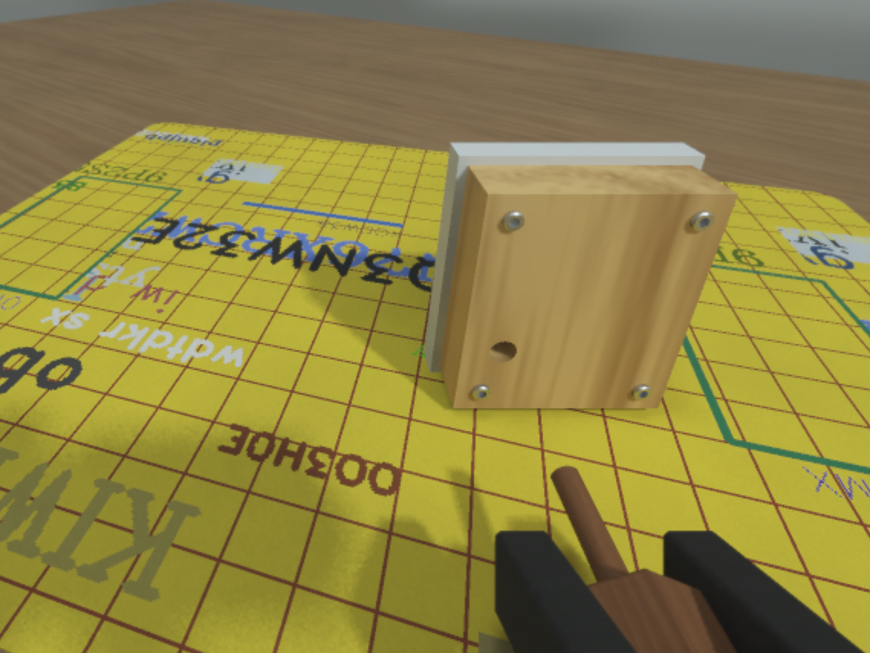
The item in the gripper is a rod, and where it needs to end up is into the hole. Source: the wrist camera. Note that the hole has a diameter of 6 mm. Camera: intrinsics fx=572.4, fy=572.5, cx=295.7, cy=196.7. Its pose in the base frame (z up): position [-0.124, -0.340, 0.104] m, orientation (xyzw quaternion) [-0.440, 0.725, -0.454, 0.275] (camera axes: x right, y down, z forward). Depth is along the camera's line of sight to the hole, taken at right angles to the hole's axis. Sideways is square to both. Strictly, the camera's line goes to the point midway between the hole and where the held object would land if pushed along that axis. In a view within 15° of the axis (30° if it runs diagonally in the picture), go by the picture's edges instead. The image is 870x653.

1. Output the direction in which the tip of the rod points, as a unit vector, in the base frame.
[0.89, -0.46, 0.02]
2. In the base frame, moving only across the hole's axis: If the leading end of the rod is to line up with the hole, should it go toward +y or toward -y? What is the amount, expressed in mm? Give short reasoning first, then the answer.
Move to the right ≈ -0.4 mm, along [-0.41, -0.78, 0.47]
Move further from the camera ≈ 0.6 mm, along [-0.22, -0.42, -0.88]
y: -0.4 × -0.78 + 0.6 × -0.42 = 0.1 mm
Answer: 0.1 mm +y
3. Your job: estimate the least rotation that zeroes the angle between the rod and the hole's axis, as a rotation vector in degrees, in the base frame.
[0, 1, 0]
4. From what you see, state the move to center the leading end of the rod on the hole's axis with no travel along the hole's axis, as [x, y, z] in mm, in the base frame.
[0.1, 0.1, -0.7]
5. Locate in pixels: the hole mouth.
x=503, y=352
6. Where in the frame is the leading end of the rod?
x=564, y=475
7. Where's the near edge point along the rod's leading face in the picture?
x=560, y=466
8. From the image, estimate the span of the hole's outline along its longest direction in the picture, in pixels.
28
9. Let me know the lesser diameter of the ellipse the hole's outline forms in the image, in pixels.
21
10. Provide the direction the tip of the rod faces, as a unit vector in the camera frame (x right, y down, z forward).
[0.00, -0.45, 0.89]
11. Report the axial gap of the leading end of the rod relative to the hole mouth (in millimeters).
31.1
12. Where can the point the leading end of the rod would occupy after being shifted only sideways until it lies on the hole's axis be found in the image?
x=563, y=477
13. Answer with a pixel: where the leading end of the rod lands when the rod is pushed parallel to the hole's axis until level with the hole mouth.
x=504, y=349
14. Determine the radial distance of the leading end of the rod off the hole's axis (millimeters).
0.7
